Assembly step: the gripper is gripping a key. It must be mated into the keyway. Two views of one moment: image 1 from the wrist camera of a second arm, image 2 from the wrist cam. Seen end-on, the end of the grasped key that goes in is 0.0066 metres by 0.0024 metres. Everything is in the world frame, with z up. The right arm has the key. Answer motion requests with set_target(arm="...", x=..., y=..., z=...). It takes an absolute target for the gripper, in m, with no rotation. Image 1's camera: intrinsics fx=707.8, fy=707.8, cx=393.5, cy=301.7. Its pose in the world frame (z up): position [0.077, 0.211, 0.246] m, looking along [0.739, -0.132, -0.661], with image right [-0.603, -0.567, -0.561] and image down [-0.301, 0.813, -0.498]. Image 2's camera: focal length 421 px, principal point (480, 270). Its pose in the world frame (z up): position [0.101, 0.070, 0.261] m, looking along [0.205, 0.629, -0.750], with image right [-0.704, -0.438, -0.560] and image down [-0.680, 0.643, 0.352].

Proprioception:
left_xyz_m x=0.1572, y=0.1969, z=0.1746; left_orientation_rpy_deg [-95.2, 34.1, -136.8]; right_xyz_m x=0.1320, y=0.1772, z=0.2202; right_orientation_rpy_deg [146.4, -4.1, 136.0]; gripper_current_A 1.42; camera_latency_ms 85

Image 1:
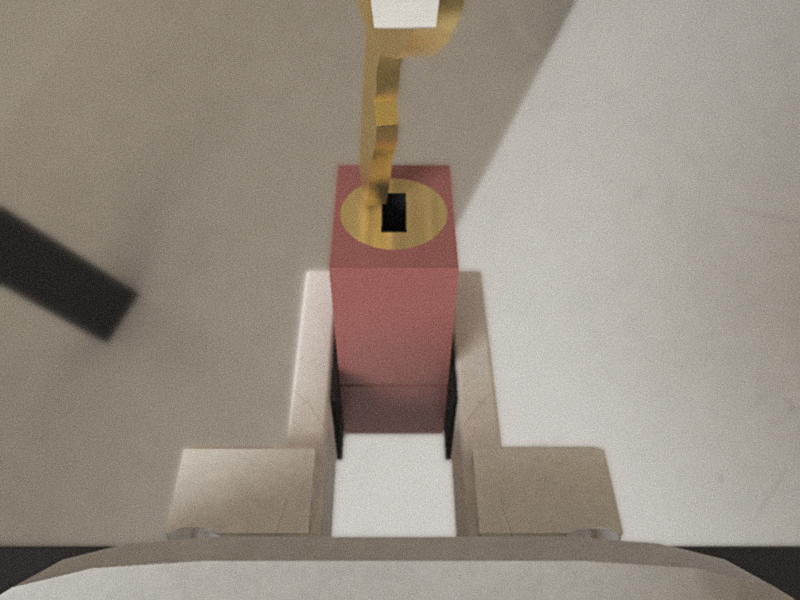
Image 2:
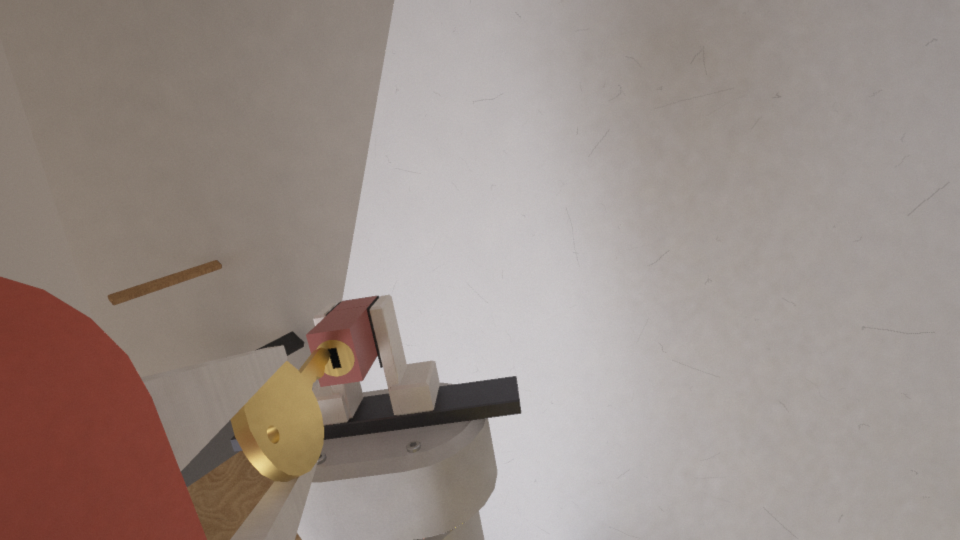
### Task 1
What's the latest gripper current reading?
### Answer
1.42 A
